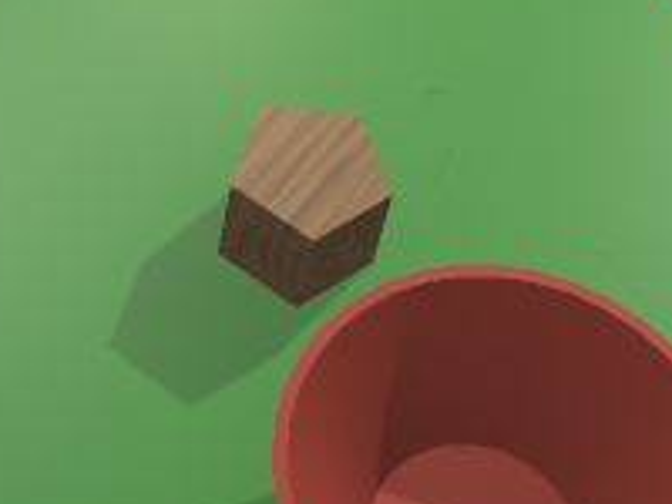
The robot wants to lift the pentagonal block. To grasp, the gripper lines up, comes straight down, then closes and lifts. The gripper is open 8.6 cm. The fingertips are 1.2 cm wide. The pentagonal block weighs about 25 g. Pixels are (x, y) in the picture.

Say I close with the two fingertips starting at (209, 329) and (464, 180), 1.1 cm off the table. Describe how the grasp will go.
It's held firmly, and lifts cleanly.
